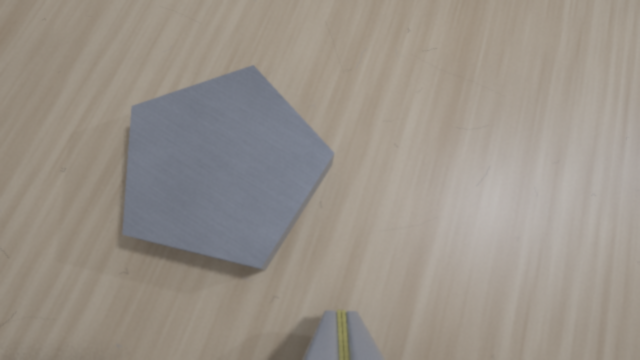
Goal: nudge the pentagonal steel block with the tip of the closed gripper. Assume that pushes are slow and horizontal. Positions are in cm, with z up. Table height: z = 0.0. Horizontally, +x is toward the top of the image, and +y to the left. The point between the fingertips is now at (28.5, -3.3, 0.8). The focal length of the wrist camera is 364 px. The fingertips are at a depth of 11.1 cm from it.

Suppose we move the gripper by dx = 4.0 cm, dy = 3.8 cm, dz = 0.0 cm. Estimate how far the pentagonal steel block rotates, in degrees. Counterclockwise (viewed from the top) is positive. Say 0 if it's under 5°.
-15

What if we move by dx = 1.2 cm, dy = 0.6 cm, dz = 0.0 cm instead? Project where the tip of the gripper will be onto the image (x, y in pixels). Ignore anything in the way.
(321, 277)
